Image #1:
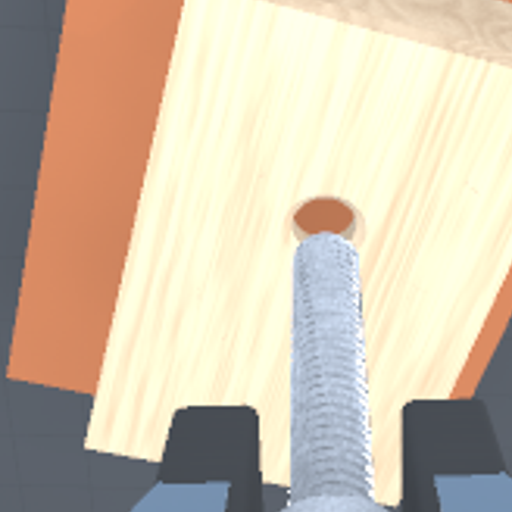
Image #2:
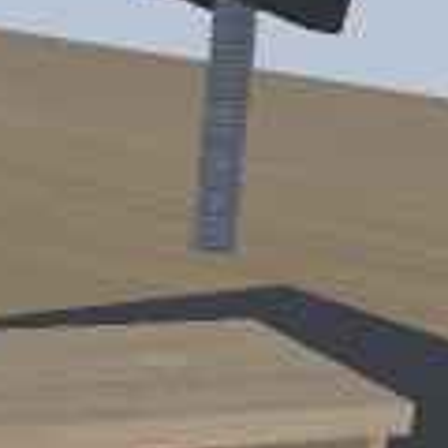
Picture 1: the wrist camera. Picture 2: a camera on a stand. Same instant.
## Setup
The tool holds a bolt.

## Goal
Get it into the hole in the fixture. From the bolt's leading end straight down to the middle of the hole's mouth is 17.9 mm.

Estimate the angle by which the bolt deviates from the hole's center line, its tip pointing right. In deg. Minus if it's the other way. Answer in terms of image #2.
0
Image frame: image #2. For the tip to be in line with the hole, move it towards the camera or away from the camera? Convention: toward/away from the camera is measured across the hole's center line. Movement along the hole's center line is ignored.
towards
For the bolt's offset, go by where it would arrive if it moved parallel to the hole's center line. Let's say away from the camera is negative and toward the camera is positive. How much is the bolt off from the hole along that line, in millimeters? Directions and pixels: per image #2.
-6 mm
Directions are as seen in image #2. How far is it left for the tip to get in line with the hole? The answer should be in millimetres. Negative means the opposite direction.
5
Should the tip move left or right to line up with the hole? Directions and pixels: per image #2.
left
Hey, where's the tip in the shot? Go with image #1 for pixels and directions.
[325, 258]
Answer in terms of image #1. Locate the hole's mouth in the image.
[324, 230]
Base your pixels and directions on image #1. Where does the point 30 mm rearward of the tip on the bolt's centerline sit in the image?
[330, 436]
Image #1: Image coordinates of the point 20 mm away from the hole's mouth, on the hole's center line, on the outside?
[326, 321]
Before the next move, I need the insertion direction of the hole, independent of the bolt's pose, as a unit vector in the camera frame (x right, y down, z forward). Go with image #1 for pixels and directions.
[-0.02, -0.58, 0.82]
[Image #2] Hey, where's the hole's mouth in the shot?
[168, 364]
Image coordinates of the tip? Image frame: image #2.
[212, 253]
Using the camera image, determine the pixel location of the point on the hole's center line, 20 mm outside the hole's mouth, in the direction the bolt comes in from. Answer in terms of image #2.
[179, 244]
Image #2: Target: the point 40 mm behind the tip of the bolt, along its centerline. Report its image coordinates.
[235, 5]
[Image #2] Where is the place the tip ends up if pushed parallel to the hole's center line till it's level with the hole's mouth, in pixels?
[203, 359]
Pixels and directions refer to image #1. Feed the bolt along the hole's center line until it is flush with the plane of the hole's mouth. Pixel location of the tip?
[323, 181]
